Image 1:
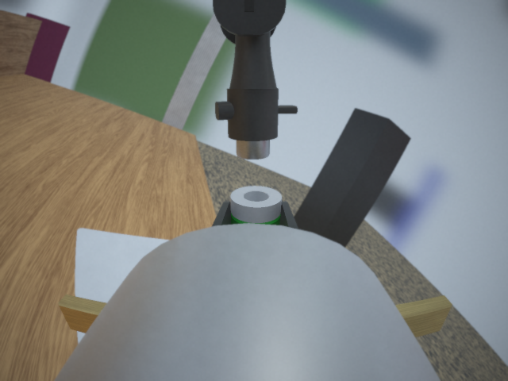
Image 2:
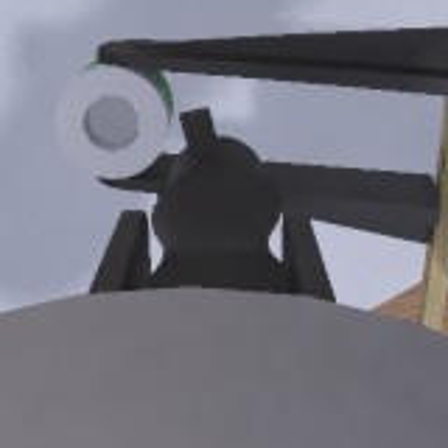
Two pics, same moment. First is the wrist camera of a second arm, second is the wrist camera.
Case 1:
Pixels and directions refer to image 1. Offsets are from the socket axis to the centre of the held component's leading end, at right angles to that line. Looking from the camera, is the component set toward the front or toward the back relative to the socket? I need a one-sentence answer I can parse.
It is set toward the front.
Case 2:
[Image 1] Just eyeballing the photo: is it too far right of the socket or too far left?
It's too far left.
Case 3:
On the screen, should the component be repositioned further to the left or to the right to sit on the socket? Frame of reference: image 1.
It should be repositioned further to the right.
